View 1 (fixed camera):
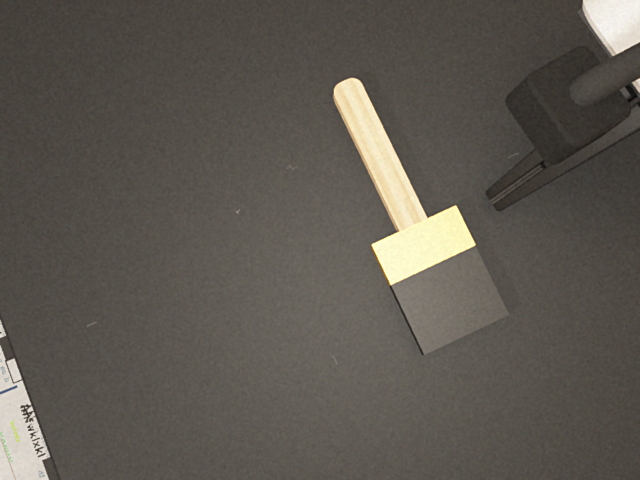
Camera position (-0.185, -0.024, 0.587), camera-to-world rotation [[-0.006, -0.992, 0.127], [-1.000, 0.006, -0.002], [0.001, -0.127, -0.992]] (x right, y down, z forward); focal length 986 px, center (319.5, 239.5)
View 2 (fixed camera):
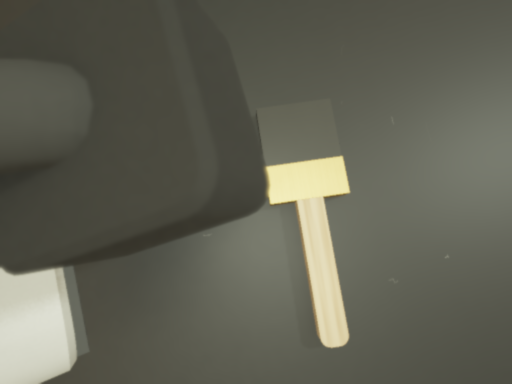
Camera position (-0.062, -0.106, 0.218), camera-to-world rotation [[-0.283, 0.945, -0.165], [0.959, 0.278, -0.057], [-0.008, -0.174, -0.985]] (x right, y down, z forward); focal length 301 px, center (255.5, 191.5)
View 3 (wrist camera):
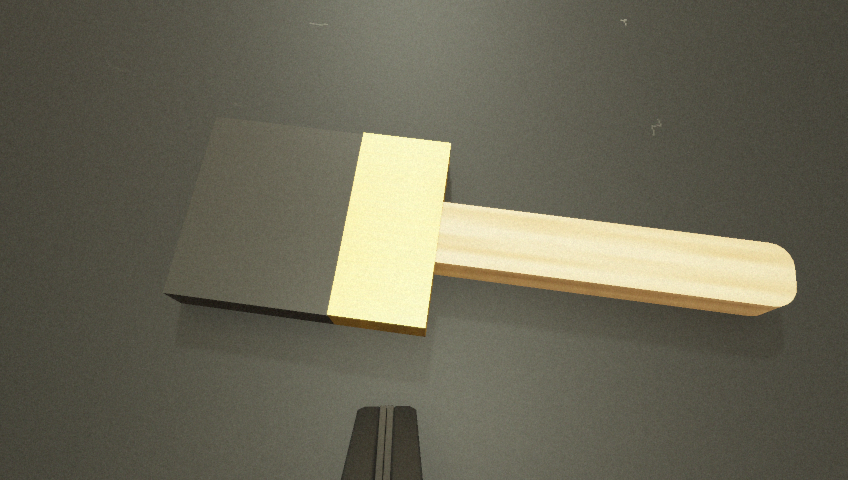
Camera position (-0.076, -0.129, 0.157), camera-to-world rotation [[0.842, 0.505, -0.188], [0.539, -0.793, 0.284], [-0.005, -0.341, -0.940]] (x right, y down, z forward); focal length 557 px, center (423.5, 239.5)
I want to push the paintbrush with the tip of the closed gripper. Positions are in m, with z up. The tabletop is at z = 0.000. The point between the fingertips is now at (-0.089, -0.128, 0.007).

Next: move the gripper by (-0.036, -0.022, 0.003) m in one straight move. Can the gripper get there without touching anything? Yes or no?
Yes

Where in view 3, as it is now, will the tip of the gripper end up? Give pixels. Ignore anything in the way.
(220, 410)

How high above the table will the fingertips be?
0.010 m
